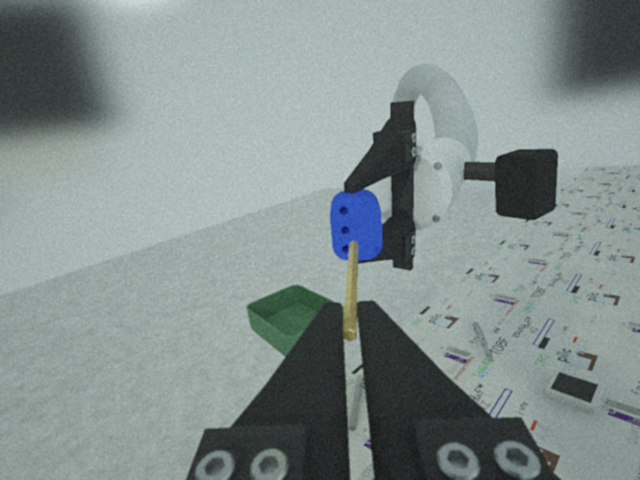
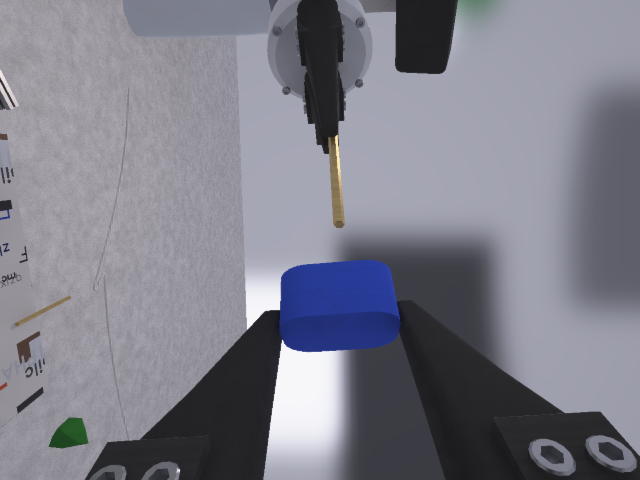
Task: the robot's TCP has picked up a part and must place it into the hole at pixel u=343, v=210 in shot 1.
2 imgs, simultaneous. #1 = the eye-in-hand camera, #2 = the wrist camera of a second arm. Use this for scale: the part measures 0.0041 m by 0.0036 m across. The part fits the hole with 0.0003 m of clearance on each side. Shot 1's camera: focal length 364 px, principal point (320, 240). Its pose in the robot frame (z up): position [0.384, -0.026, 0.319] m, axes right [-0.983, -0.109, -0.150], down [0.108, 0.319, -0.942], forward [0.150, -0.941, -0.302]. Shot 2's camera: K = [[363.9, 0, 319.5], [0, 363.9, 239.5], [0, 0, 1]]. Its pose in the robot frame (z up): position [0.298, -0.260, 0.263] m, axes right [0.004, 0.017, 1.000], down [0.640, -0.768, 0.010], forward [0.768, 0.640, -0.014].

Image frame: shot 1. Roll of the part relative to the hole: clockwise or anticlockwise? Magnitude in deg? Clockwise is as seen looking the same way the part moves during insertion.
Hard to tell from this view: somewhere between 17° clockwise and 11° anticlockwise. A closer look or another angle would help.

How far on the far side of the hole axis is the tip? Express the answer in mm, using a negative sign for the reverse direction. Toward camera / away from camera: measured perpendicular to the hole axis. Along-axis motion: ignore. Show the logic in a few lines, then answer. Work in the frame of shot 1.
Shot 1: tip at (354, 244), hole at (343, 210)
Shot 2: tip at (339, 225), hole at (369, 291)
Let g be the gap along the axis, d the offset away from shot 1's camera, and s the offset to the right in shot 1
s ≈ 4.2 mm
In shot 1 it looks 14.3 mm out along the axis: 0.3 g + 0.95 d - 0.04 s = 14.3
In shot 2 it looks 24.2 mm out along the axis: 0.87 g + 0.03 d + 0.48 s = 24.2
Solving: g = 25.2 mm, d = 7.3 mm
=> 7.3

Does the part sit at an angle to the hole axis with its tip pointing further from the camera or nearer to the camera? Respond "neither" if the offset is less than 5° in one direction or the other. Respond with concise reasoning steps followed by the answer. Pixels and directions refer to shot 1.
If it were straight, the part would be seen about 23° from end-on
It's seen about 21° from end-on
Its rear end leans 23 - 21 = 2° nearer to the camera, so its tip points further from the camera
=> neither

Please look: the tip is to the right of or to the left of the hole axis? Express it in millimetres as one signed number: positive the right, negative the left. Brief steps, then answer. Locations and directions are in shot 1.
Tip at (354, 244), hole at (343, 210)
Gap along the axis ≈ 25.1 mm
Pushed straight in, it lands at (352, 225)
Its miss has a component of 8.6 px to the right
Scale that way ≈ 2.05 px/mm
Offset = 8.6 / 2.05 = 4.2 mm
=> 4.2

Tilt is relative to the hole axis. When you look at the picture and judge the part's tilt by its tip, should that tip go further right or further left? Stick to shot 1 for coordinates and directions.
The tip should go further left.

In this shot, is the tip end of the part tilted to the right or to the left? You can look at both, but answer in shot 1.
It's tilted to the right.

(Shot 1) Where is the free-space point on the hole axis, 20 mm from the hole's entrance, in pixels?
(343, 224)

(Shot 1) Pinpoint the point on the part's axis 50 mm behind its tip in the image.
(350, 305)

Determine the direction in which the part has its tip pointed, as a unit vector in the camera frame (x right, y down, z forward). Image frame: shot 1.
[0.11, -0.35, 0.93]

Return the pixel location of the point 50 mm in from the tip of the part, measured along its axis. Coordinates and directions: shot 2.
(333, 141)

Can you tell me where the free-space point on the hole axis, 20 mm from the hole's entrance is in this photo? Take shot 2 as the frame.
(361, 241)

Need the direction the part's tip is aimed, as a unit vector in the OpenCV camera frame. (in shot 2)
[0.02, 0.77, -0.64]

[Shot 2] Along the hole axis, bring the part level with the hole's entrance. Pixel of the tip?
(345, 286)
